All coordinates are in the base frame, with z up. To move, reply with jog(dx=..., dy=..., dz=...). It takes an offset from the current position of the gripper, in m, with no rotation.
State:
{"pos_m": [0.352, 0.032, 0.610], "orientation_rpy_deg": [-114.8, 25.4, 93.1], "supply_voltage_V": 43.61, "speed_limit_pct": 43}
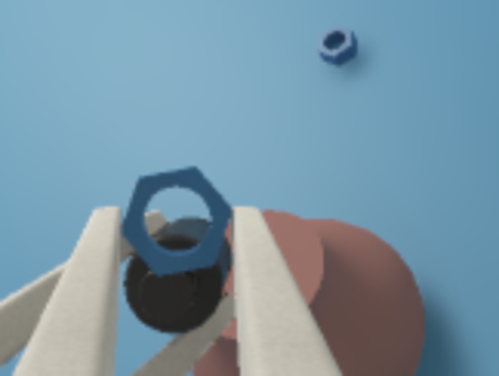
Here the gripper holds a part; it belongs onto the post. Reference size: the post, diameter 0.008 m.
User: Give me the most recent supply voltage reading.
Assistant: 43.61 V
